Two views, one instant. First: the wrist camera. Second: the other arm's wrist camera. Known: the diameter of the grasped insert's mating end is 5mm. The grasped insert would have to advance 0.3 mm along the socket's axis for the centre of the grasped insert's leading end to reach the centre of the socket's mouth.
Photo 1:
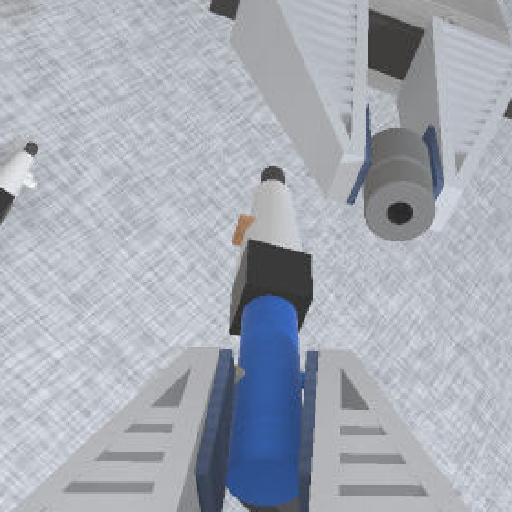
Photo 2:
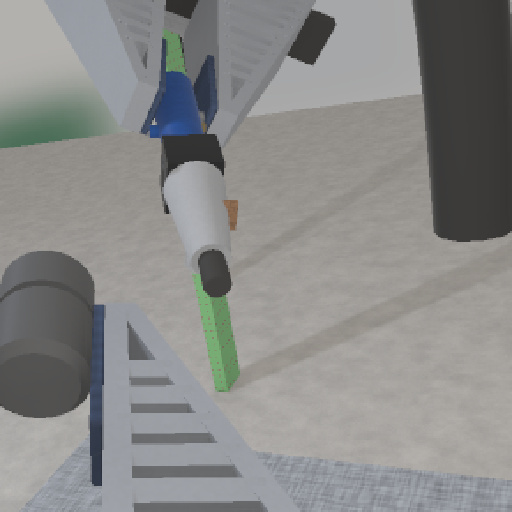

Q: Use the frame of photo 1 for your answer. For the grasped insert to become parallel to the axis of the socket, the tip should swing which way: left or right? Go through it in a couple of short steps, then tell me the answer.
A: Tip at [273, 175]
50 mm back along its center line: [269, 338]
If it were straight, that would be at [255, 344]
The difference has a component of 14.6 px right
At about 6.06 px/mm, that's 14.6 / 6.06 = 2.4 mm
Its rear end leans asin(2.4 / 50) = 3° that way, so its tip points left
Answer: right

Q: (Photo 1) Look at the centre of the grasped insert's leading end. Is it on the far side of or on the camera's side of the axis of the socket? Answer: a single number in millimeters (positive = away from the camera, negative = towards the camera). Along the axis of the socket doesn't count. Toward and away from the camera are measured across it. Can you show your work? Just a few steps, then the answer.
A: Photo 1: tip at [273, 175], socket at [399, 213]
Photo 2: tip at [217, 287], socket at [47, 288]
Let g be the gap along the axis, d the offset away from photo 1's camera, and s the offset to the right in photo 1
s ≈ -27.2 mm
In photo 1 it looks -10.4 mm out along the axis: 0.58 g + 0.81 d + 0.11 s = -10.4
In photo 2 it looks 3.6 mm out along the axis: 0.59 g - 0.79 d + 0.15 s = 3.6
Solving: g = 0.4 mm, d = -9.4 mm
Answer: -9.4

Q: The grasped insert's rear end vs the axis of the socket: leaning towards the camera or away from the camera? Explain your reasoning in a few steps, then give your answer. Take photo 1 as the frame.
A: Tip at [273, 175]
50 mm back along its center line: [269, 338]
If it were straight, that would be at [255, 344]
The difference has a component of 5.8 px towards the camera
At about 4.33 px/mm, that's 5.8 / 4.33 = 1.3 mm
Its rear end leans asin(1.3 / 50) = 1° that way, so its tip points away from the camera
Answer: towards
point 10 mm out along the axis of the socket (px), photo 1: [402, 241]
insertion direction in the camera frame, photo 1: [-0.01, -0.74, 0.67]
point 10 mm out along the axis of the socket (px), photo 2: [51, 256]
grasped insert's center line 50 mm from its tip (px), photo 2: [184, 147]
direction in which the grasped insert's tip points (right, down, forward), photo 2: [0.06, 0.65, -0.76]
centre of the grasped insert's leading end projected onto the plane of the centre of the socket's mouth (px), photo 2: [218, 288]
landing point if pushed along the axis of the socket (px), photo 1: [273, 174]
